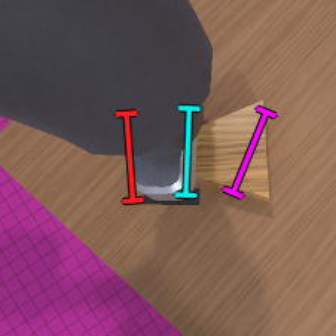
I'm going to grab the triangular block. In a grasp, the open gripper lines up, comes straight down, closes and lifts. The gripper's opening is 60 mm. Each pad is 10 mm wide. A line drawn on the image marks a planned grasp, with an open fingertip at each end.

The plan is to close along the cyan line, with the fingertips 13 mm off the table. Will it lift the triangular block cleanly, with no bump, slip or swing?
Yes.
